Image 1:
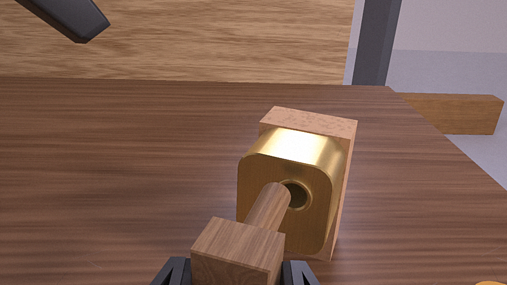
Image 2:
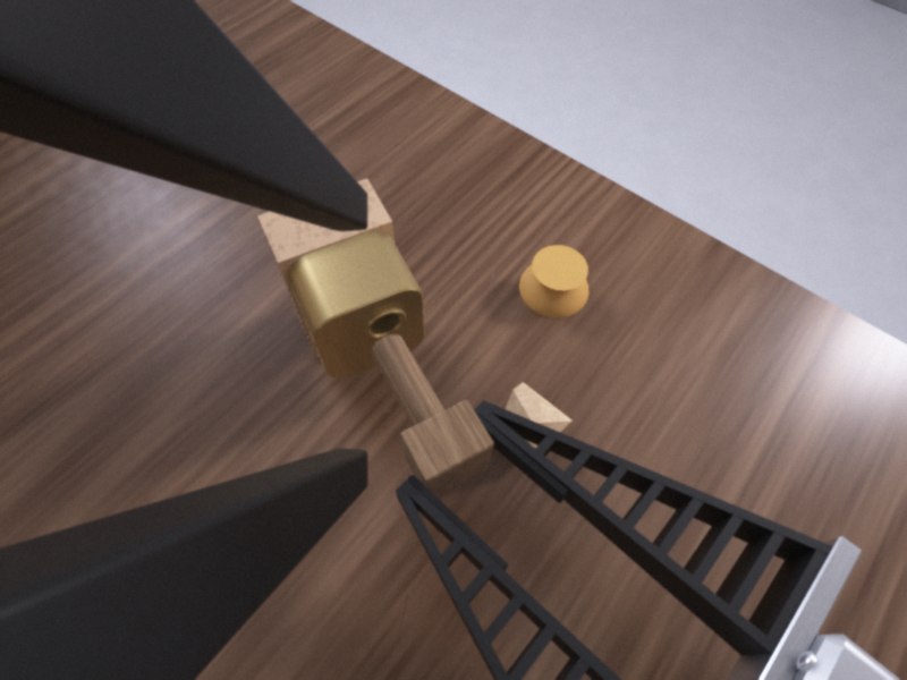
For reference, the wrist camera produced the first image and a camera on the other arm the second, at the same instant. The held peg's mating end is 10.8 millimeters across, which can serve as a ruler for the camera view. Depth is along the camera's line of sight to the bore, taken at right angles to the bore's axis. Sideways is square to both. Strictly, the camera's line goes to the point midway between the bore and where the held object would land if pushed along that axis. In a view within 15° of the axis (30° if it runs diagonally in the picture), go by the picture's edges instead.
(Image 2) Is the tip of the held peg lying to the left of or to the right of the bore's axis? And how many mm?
left, 2.8 mm

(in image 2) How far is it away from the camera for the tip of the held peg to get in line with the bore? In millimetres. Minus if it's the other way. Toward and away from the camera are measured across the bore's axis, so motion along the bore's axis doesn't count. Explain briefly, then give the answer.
Image 2: tip at [386, 344], bore at [386, 325]
Image 1: tip at [276, 194], bore at [292, 196]
Let g be the gap along the axis, d the offset away from image 2's camera, and s the offset to the right in image 2
s ≈ -2.8 mm
In image 2 it looks 5.3 mm out along the axis: 0.87 g + 0.5 d = 5.3
In image 1 it looks -5.5 mm across the axis (right is positive): 0.44 d + 0.9 s = -5.5
Solving: g = 10.0 mm, d = -6.8 mm
So: 6.8

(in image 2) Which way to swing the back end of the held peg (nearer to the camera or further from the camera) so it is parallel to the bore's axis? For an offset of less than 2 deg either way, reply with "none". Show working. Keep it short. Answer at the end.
Tip at [386, 344]
30 mm back along its center line: [430, 421]
If it were straight, that would be at [425, 423]
The difference has a component of 0.2 px further from the camera
At about 1.13 px/mm, that's 0.2 / 1.13 = 0.2 mm
Its back end leans asin(0.2 / 30) = 0° that way
So: none

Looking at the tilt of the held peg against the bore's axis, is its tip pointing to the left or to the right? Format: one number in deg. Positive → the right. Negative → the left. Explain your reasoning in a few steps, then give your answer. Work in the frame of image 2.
Tip at [386, 344]
30 mm back along its center line: [430, 421]
If it were straight, that would be at [425, 423]
The difference has a component of 4.6 px to the right
At about 3.36 px/mm, that's 4.6 / 3.36 = 1.4 mm
Its back end leans asin(1.4 / 30) = 3° that way, so its tip points to the left
So: -3
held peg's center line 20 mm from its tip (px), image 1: [260, 227]
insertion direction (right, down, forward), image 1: [0.35, -0.40, 0.85]
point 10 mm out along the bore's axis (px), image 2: [398, 348]
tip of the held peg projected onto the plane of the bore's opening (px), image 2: [374, 320]
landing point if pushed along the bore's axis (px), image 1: [284, 181]
